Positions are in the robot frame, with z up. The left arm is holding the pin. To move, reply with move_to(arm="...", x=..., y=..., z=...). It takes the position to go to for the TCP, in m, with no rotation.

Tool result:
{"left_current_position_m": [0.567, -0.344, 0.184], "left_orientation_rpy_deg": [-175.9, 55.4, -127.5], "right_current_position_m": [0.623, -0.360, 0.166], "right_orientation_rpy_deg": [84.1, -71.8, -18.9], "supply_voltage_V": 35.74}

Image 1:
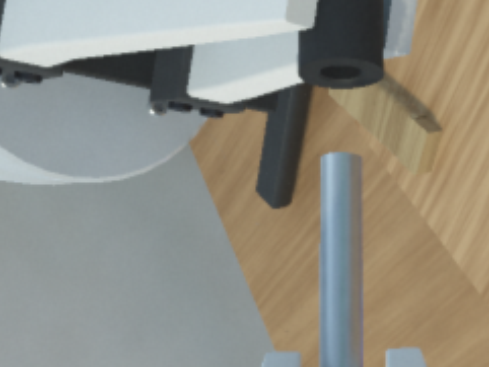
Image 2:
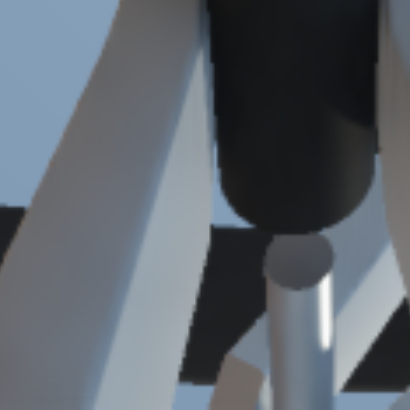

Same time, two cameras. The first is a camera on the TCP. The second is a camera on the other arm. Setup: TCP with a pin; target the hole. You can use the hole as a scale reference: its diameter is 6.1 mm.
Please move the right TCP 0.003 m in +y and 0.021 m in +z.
move_to(arm="right", x=0.623, y=-0.357, z=0.187)
